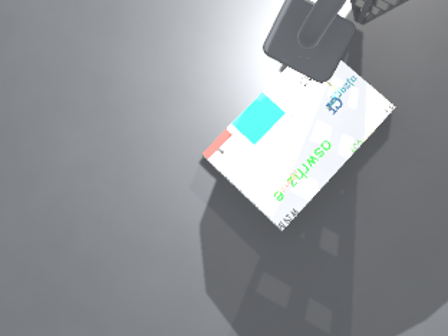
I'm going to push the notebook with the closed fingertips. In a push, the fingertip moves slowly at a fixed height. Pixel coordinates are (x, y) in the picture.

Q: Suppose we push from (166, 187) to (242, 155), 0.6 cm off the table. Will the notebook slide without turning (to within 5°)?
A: Yes.
